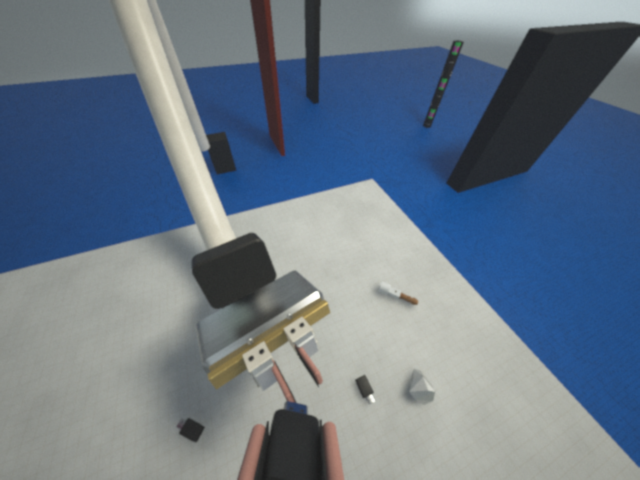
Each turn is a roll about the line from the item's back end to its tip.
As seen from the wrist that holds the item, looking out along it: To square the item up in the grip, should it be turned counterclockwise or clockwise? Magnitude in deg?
14° counterclockwise
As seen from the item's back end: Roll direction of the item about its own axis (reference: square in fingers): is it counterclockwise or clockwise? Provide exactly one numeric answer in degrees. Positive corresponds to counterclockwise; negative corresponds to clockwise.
-14
